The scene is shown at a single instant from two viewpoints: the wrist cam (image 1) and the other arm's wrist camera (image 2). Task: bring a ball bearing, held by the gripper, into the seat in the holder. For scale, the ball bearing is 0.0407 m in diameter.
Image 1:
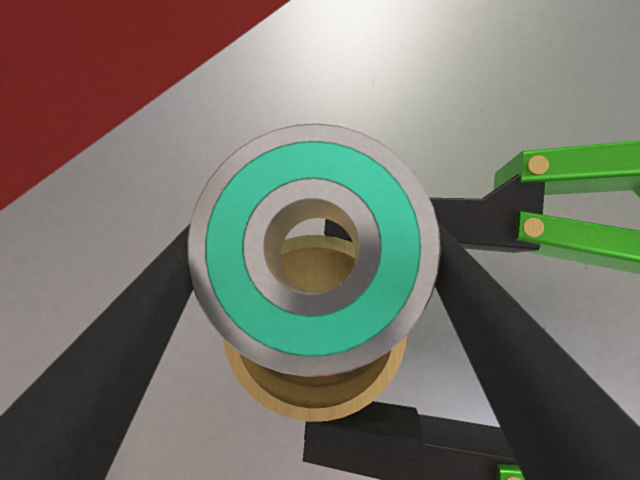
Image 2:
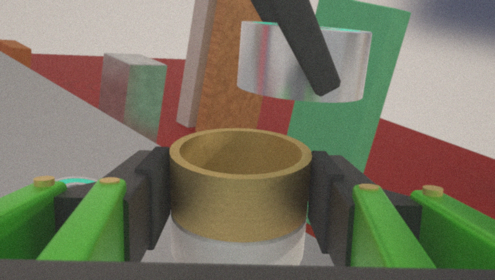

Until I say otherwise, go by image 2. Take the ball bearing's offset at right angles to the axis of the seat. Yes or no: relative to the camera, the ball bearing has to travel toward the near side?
Yes
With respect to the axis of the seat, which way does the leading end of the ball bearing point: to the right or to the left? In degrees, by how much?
Left, 2 degrees
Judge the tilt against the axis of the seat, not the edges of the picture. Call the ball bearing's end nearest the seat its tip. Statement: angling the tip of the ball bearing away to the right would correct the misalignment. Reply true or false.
true
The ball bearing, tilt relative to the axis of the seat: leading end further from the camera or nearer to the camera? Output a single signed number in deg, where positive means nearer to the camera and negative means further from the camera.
4
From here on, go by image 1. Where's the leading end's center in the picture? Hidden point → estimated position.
[317, 254]
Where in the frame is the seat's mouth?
[314, 327]
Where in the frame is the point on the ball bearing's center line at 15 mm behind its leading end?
[313, 248]
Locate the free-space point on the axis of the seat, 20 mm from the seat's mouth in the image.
[314, 342]
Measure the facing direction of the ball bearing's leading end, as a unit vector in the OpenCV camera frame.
[0.06, 0.10, 0.99]
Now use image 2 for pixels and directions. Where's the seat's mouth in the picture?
[241, 150]
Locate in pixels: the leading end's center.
[299, 89]
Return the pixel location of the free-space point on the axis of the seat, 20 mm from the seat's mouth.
[243, 92]
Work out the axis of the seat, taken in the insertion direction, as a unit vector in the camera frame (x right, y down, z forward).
[-0.04, 0.94, 0.34]
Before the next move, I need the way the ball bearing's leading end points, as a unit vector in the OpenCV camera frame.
[-0.08, 0.96, 0.27]
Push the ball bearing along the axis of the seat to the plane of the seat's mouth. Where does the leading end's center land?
[294, 150]
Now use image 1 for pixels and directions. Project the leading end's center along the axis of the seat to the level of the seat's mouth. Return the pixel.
[317, 256]
